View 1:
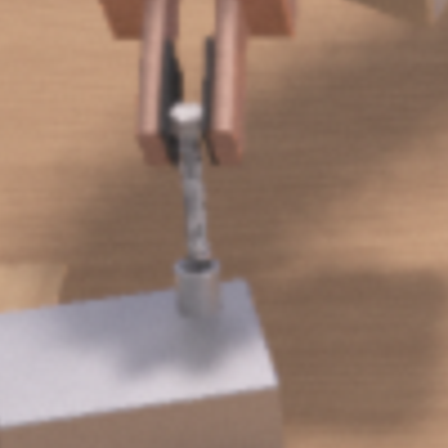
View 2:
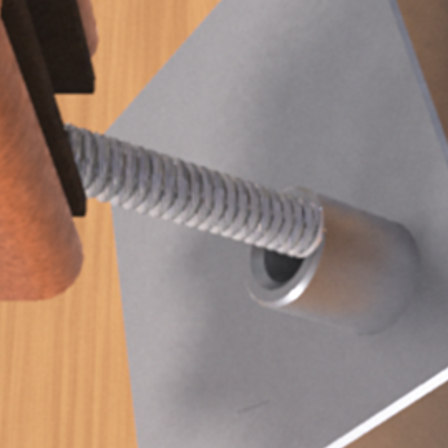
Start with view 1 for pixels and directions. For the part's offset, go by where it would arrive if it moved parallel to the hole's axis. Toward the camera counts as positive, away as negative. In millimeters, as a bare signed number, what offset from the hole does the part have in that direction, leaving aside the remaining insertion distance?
-3.8
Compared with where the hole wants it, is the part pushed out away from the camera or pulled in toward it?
Pushed out
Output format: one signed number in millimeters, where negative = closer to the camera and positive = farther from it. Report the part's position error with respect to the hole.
3.8
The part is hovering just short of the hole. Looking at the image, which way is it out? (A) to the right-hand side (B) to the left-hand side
A
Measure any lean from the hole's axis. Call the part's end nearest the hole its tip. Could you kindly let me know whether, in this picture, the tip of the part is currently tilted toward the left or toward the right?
The tip is tilted toward the left.
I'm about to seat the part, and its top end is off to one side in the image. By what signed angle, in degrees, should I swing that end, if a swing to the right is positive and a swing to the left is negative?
-1.6°
